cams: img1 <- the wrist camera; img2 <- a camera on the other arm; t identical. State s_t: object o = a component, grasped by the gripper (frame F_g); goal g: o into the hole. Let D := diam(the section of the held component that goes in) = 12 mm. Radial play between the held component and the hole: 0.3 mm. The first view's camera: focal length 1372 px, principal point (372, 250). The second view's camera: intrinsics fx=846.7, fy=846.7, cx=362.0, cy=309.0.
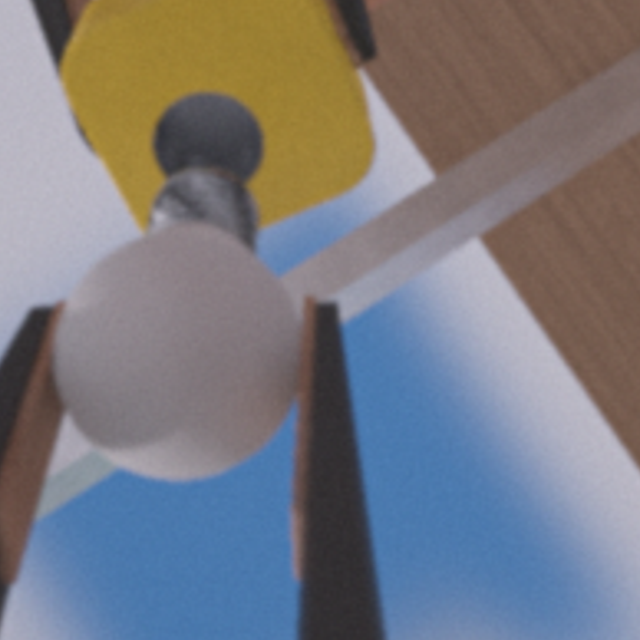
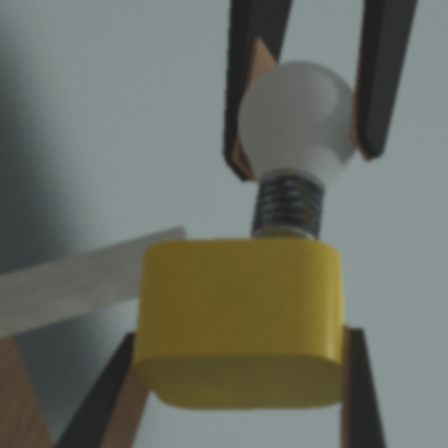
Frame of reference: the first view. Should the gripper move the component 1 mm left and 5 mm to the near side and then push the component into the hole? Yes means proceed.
No. Swing the component's tail end 2 degrees right and 7 degrees to the near side, pivoting on its leading end. Then make that move, and guide it straight in.
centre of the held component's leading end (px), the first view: (206, 213)
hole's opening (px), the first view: (208, 145)
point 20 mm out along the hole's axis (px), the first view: (200, 216)
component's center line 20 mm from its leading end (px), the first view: (187, 317)
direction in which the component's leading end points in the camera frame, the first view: [-0.01, -0.53, 0.85]
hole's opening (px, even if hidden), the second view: (268, 284)
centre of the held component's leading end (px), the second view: (283, 246)
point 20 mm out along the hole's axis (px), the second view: (271, 176)
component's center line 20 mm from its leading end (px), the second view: (296, 151)
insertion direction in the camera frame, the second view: [0.02, 0.93, -0.36]
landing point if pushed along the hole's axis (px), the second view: (282, 294)
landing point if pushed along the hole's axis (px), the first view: (209, 182)
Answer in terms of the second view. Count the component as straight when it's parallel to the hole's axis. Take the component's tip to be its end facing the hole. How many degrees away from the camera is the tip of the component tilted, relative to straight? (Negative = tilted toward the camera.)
-4°
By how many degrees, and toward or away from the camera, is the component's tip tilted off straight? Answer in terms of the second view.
4 degrees, toward the camera.
